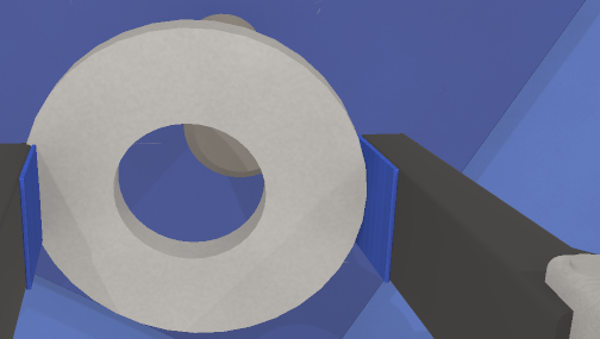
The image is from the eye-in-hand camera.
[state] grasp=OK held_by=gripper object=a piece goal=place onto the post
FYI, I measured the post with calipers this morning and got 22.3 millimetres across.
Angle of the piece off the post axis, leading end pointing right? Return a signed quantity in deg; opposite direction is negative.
+5.3

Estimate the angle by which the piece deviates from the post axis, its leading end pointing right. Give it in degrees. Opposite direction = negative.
+5.3

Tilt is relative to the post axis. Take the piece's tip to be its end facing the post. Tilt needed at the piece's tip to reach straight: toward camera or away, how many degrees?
Away, 2.8°

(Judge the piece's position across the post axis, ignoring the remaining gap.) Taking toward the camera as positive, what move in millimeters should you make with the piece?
4.8 mm

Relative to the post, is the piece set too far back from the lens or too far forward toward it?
Too far back from the lens, 4.8 mm.

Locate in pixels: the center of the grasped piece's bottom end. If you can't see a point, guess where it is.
(190, 179)

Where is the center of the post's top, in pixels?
(242, 127)

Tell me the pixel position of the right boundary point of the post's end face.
(290, 119)

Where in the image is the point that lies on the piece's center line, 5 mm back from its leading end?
(188, 191)

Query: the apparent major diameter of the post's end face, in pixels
97 px

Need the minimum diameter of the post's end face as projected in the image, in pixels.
89 px

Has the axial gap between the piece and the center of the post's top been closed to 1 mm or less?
no

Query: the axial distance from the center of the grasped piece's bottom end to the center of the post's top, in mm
9.6 mm

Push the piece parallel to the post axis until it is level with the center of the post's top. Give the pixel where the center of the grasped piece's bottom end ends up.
(188, 159)

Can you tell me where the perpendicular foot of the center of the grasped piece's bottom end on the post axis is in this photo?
(247, 145)
